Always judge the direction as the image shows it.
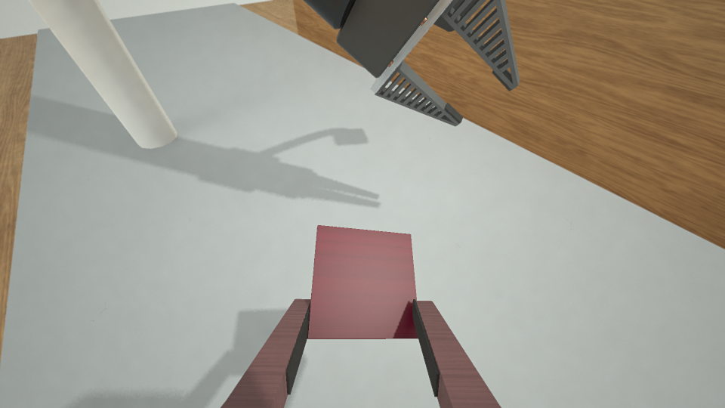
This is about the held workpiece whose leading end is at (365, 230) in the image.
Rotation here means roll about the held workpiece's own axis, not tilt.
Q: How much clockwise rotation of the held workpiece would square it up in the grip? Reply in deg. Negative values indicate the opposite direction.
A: -14.9
